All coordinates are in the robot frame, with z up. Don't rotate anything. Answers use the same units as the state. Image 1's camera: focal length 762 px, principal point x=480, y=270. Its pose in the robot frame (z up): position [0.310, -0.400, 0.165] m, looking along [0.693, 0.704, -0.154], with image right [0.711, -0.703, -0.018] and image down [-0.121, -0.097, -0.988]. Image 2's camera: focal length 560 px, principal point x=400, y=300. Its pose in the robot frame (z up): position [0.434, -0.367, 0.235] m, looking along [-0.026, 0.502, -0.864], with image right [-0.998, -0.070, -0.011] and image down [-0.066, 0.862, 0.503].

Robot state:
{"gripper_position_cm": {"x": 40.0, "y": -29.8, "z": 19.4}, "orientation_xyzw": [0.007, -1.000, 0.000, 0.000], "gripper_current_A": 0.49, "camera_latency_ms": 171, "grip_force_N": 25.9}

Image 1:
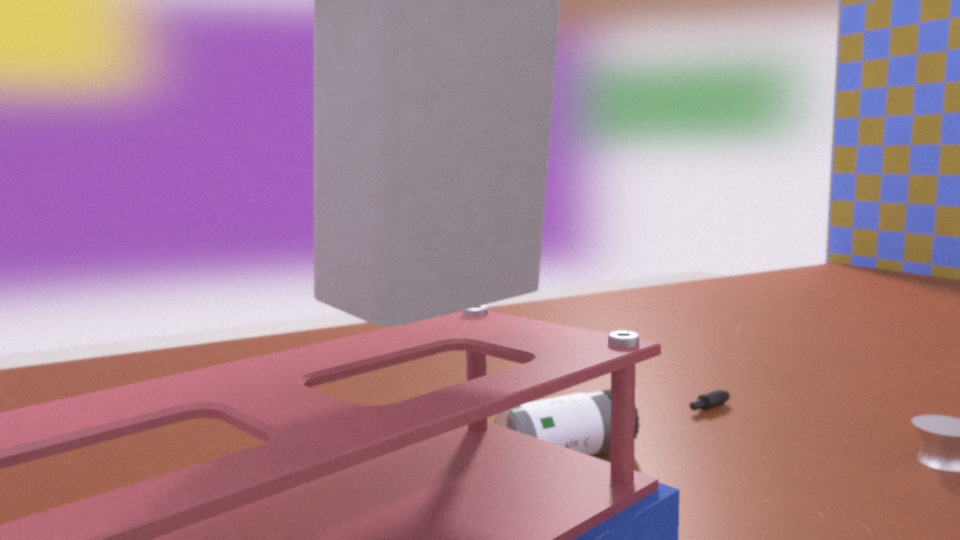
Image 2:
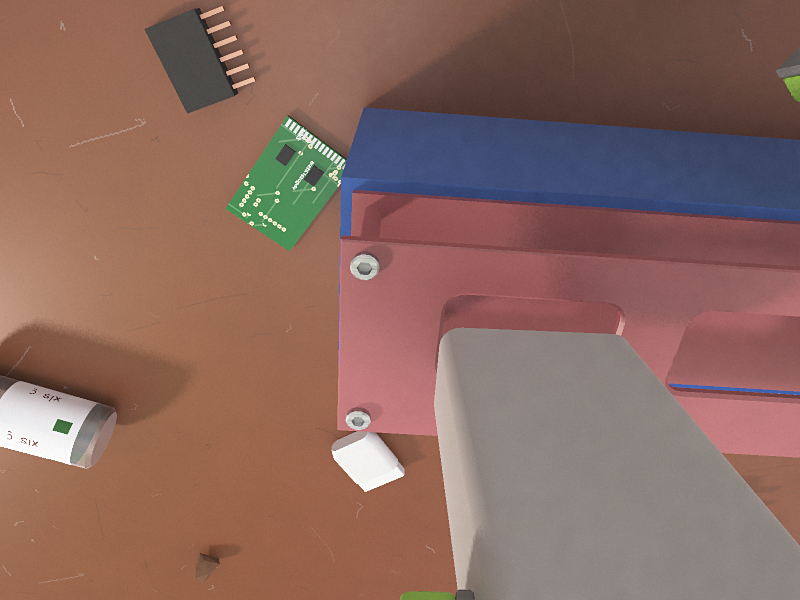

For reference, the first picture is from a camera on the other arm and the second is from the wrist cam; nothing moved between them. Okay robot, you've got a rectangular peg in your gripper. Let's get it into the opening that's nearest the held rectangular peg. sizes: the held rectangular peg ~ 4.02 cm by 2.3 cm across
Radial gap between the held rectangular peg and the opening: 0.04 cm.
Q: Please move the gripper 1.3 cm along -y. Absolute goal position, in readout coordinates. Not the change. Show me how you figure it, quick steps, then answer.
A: Now at {"x": 40.0, "y": -29.8, "z": 19.4}
Move by {"x": 0.0, "y": -1.3, "z": 0.0}
x: 40.0 + 0.0 = 40.0
y: -29.8 - 1.3 = -31.1
z: 19.4 + 0.0 = 19.4
So: {"x": 40.0, "y": -31.1, "z": 19.4}

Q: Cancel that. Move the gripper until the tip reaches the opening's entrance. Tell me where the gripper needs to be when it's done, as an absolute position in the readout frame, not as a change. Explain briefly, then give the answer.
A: Now at {"x": 40.0, "y": -29.8, "z": 19.4}
Move by {"x": -0.2, "y": 0.1, "z": -1.4}
x: 40.0 - 0.2 = 39.8
y: -29.8 + 0.1 = -29.7
z: 19.4 - 1.4 = 18.0
So: {"x": 39.8, "y": -29.7, "z": 18.0}
